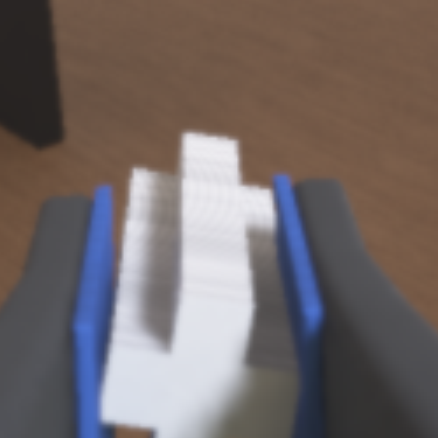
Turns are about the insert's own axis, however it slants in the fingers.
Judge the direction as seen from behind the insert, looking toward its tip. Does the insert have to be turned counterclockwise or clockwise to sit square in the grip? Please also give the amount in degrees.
Counterclockwise, 12°
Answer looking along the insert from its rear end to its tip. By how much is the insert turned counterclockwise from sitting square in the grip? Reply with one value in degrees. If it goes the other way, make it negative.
-12
